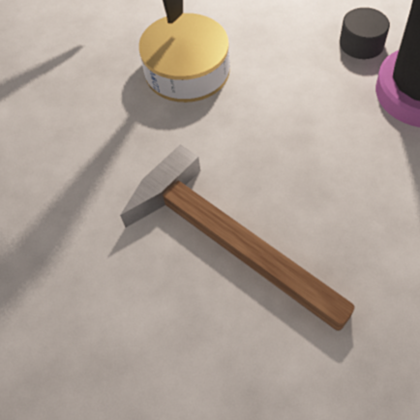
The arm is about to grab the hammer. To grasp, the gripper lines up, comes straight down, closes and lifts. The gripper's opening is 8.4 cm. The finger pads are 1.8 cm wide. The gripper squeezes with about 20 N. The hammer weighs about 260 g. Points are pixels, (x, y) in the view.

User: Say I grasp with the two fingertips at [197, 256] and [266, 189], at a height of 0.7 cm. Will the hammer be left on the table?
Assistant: No
